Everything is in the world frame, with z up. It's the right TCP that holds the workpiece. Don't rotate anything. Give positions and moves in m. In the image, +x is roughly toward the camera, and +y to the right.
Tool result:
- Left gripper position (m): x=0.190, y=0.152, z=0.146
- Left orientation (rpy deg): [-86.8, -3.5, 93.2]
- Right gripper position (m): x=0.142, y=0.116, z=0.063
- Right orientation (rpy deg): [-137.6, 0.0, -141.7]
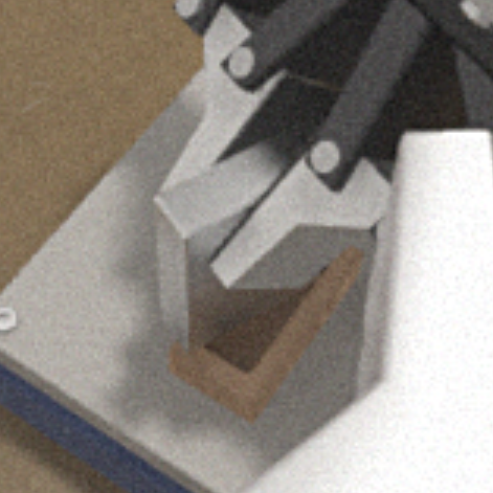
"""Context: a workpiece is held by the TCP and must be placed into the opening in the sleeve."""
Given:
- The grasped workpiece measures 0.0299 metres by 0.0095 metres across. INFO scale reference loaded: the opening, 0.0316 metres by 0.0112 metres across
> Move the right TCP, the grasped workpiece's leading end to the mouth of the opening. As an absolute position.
x=0.140, y=0.122, z=0.060
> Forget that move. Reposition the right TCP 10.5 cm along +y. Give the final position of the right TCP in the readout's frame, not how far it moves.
x=0.142, y=0.221, z=0.063
